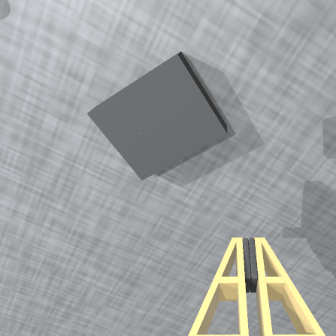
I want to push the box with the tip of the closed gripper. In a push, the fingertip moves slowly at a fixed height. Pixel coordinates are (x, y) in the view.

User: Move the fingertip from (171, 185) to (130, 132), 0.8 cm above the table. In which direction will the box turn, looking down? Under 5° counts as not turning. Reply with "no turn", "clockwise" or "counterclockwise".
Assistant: clockwise
